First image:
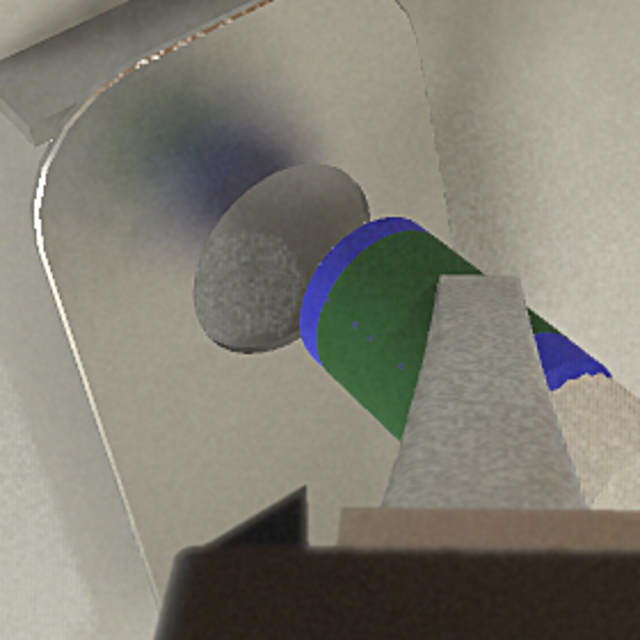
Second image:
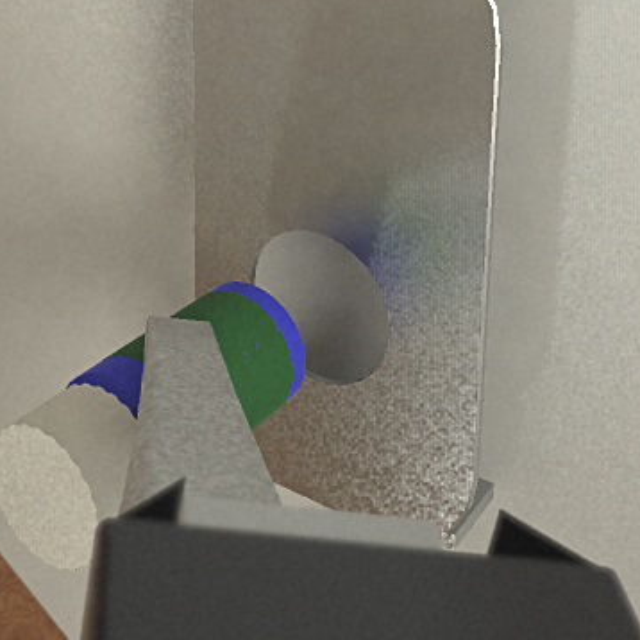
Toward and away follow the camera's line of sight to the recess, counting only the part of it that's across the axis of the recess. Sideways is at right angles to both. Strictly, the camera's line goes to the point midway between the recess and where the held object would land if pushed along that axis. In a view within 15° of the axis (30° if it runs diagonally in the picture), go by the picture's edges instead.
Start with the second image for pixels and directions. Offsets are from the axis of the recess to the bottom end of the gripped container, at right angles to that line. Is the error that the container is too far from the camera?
Yes
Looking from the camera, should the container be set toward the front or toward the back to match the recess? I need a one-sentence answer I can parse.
It should be set toward the front.
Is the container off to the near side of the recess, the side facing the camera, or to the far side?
far
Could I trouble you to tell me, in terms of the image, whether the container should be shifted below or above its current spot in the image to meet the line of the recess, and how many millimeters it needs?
Below, 1.9 mm
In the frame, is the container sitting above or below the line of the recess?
Above
